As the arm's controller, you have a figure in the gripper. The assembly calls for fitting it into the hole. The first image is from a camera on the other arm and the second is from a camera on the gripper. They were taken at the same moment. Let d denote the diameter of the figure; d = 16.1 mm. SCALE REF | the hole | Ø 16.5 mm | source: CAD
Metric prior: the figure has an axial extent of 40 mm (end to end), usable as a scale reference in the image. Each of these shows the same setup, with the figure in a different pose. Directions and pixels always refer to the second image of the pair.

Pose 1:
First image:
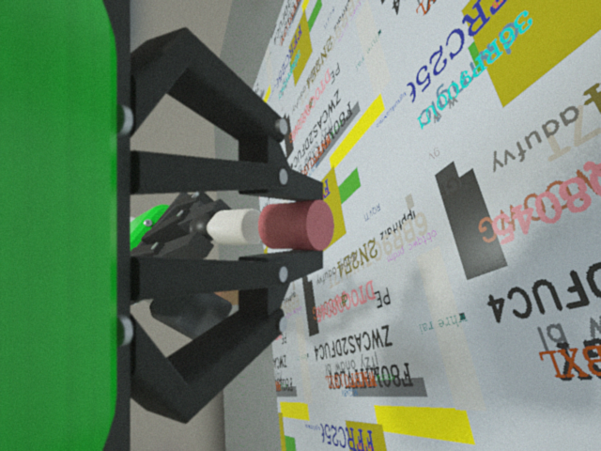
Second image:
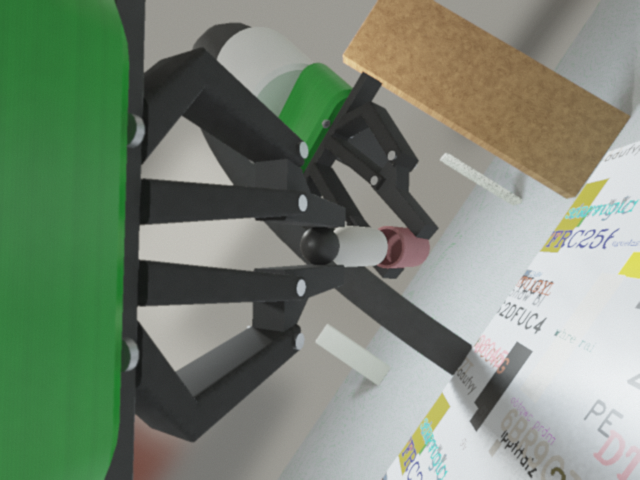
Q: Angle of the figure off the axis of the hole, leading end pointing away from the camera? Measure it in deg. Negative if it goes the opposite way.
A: 0.0

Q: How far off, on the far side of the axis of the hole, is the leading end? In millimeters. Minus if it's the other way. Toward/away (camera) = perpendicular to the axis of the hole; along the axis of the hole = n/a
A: 0.0

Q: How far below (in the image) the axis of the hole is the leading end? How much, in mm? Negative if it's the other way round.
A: 0.0

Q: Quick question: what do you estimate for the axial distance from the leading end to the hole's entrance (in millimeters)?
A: 11.2 mm

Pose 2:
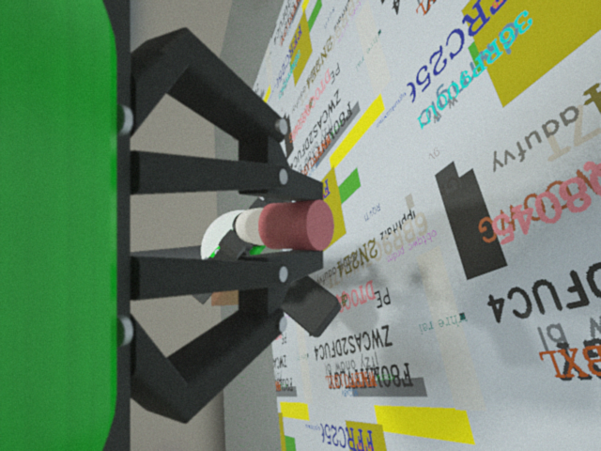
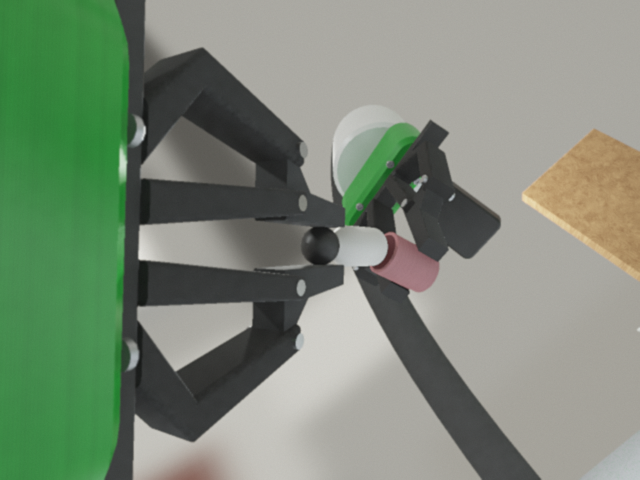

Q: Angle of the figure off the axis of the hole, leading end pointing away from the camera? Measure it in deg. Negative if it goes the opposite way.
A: +29.9

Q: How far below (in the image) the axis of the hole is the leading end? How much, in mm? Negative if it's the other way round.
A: +0.1

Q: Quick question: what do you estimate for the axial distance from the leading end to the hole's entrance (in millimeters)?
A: 6.0 mm

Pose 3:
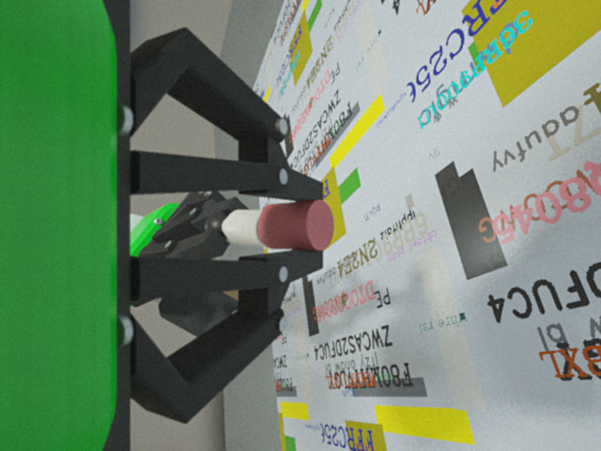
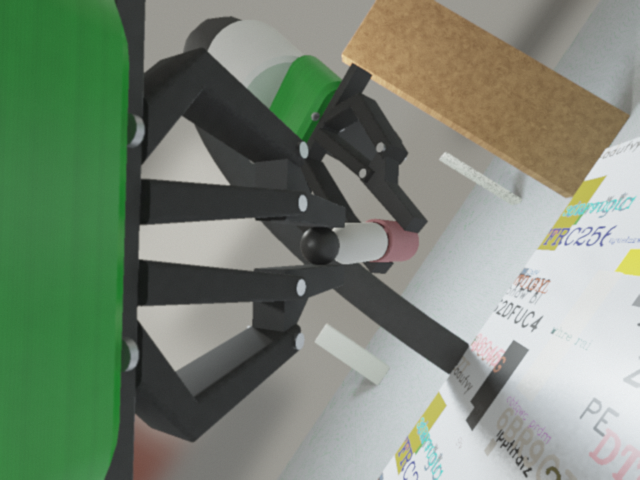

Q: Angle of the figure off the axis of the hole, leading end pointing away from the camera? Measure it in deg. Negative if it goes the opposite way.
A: 0.0

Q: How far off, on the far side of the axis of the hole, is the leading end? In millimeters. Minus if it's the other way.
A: -2.0

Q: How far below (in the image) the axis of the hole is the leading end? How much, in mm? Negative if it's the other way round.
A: +0.4

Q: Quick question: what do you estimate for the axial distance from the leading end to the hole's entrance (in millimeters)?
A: 4.0 mm

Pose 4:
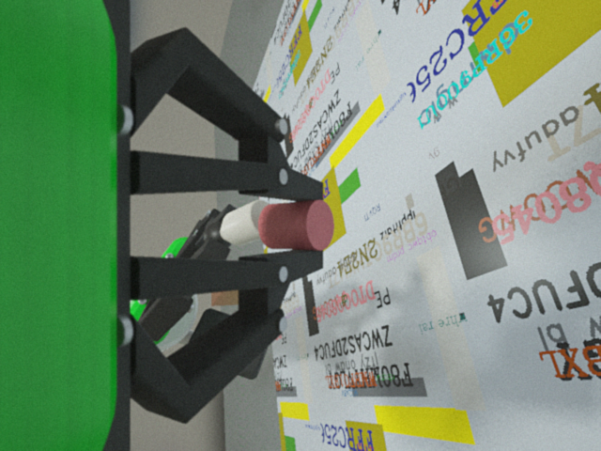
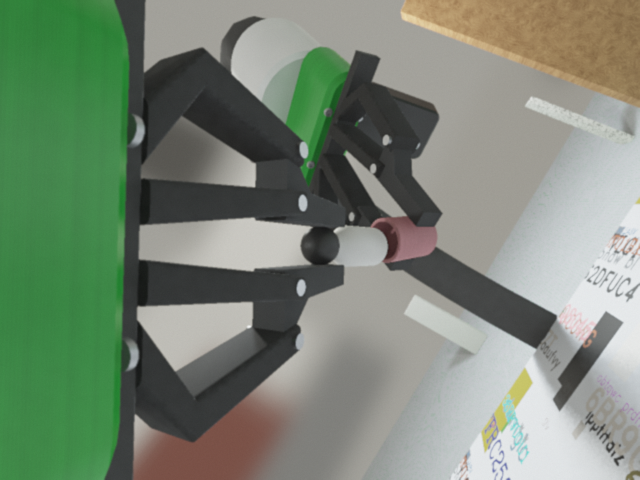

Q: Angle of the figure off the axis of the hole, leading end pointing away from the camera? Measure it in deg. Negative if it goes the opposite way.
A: +13.3

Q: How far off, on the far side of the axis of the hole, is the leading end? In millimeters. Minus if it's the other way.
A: +3.5

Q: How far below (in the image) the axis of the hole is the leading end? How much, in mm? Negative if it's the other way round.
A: +1.9

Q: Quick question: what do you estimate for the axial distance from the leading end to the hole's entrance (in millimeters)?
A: 3.8 mm

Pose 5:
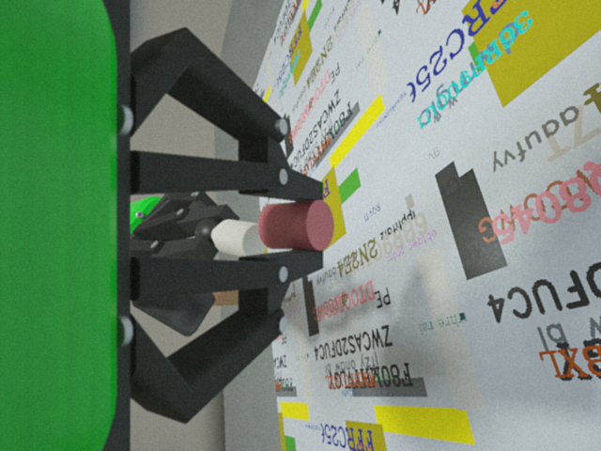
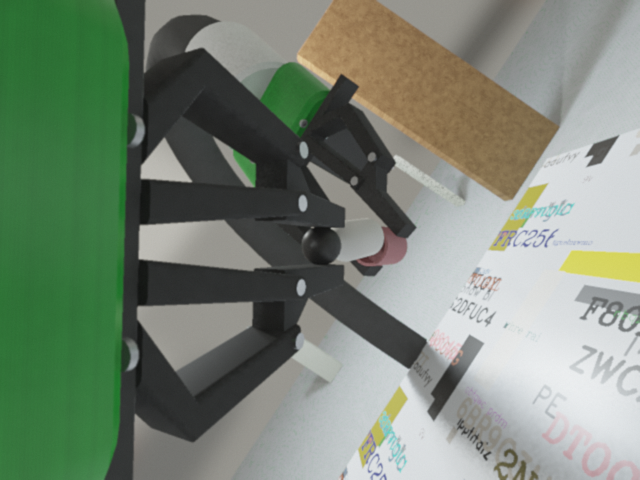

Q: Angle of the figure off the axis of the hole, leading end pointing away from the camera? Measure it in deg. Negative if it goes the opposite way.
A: -2.5

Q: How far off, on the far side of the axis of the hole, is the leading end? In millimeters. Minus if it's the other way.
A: -5.4

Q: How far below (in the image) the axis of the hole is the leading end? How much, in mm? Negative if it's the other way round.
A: -3.9

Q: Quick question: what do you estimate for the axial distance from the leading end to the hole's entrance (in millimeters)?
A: 11.8 mm

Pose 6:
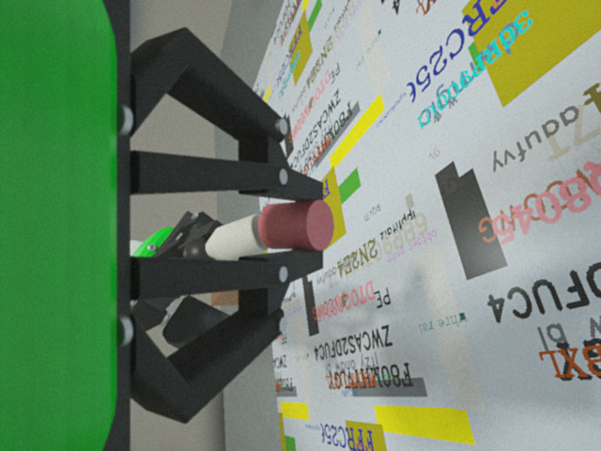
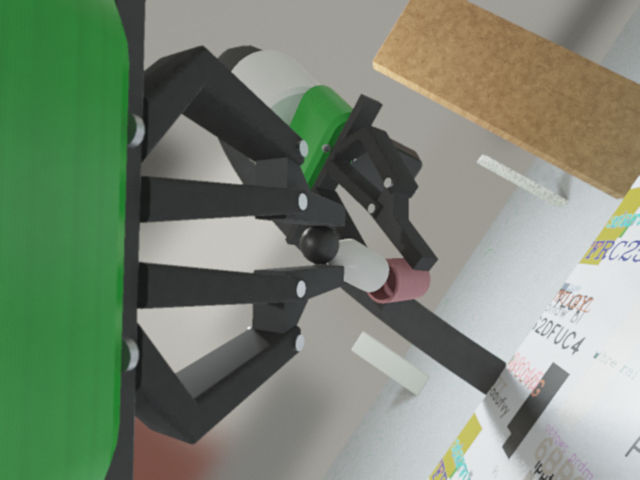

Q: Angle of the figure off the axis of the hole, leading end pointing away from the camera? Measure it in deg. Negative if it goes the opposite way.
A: +3.0

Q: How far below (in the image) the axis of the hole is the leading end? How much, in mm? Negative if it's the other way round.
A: -3.2

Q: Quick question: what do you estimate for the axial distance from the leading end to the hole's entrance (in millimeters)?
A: 4.6 mm
